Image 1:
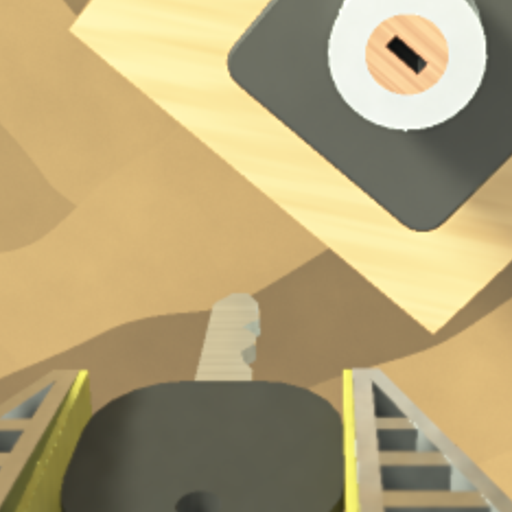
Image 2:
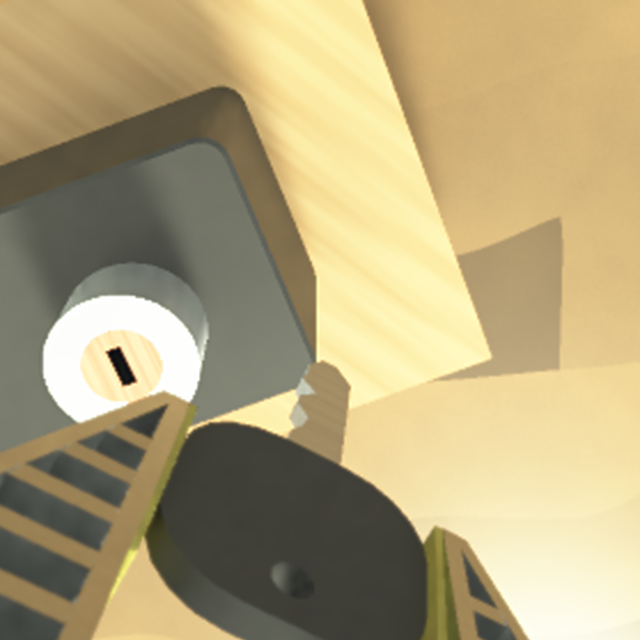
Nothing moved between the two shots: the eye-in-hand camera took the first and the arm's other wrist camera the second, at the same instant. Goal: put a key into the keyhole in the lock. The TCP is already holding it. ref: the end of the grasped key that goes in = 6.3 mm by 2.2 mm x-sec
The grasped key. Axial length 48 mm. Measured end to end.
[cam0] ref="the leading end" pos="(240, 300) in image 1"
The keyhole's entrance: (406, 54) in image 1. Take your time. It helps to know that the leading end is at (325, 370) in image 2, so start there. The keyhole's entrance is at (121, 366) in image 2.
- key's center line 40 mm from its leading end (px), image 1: (203, 499)
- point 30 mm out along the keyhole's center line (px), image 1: (401, 114)
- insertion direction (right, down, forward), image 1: [0.11, -0.30, 0.95]
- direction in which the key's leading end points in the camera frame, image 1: [0.01, -0.28, 0.96]
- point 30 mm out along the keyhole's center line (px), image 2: (79, 478)
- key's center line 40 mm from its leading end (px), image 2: (288, 573)
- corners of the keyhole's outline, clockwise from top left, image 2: (105, 351), (120, 345), (138, 381), (123, 387)
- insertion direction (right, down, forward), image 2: [-0.08, -0.31, 0.95]
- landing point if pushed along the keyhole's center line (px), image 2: (323, 281)
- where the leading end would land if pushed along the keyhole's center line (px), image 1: (273, 215)

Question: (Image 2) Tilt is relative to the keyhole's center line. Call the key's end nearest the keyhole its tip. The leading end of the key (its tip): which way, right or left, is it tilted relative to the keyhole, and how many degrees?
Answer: Right, 6°

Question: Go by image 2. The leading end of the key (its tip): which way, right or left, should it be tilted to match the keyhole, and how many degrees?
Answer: Left, 6°

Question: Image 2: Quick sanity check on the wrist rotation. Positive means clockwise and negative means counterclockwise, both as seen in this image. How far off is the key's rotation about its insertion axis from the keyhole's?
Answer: -41°

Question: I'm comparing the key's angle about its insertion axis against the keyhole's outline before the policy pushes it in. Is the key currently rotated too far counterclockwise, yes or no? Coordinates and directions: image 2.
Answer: Yes.

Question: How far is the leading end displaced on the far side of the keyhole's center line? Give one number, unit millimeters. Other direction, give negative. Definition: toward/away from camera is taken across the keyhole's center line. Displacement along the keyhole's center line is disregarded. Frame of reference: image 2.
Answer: -19.3

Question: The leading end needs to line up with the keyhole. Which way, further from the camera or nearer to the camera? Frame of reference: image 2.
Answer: further

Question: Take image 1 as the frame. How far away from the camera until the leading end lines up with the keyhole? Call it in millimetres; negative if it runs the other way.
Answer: -30.5

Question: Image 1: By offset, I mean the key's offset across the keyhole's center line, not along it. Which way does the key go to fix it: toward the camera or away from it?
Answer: Toward the camera, 30.5 mm.
